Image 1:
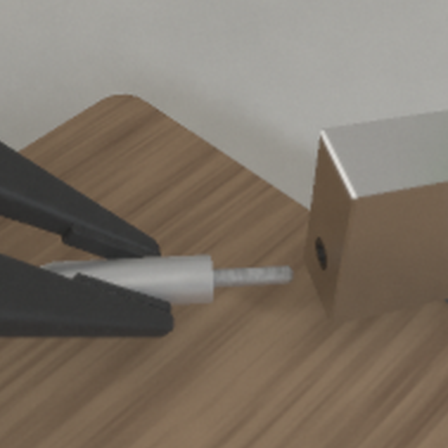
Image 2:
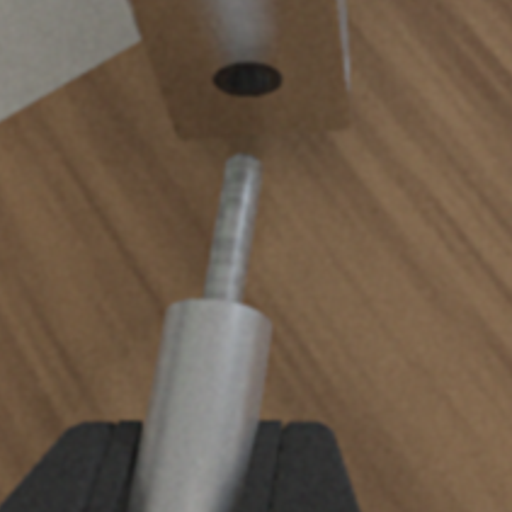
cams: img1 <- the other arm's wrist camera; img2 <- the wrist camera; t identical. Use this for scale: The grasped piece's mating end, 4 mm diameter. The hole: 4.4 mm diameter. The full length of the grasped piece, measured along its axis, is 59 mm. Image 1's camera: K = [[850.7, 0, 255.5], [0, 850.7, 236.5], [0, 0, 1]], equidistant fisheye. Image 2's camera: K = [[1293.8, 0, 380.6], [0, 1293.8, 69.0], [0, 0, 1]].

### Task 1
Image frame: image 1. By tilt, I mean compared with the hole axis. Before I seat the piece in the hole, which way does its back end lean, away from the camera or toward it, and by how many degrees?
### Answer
Away from the camera, by 3 degrees.

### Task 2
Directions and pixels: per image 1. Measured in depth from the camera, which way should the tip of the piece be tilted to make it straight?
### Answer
Away from the camera

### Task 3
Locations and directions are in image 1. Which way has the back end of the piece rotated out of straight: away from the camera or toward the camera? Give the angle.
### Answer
Away from the camera, 3°

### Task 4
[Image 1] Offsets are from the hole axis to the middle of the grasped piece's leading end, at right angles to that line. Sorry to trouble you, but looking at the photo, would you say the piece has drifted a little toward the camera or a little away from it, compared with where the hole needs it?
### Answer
away

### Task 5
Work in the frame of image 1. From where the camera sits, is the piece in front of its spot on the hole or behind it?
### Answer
behind

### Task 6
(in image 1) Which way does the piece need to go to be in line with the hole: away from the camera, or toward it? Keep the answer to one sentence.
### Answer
It needs to go toward the camera.

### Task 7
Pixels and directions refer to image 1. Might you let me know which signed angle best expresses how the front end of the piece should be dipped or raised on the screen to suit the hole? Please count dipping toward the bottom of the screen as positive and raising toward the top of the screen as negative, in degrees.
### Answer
-8°

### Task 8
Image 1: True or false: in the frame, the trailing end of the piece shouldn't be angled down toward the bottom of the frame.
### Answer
False

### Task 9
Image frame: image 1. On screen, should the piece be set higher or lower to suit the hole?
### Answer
higher
